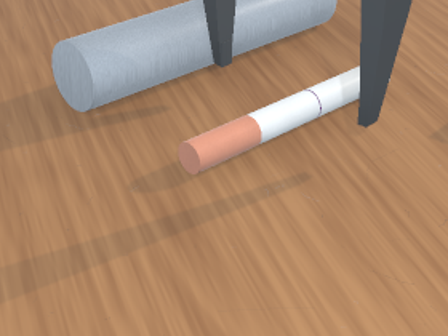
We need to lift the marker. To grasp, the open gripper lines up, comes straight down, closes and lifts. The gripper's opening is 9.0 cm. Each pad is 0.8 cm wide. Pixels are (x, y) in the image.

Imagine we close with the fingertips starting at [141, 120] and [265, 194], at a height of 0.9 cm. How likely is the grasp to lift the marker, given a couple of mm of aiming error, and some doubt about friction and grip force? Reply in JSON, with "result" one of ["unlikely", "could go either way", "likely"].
{"result": "could go either way"}
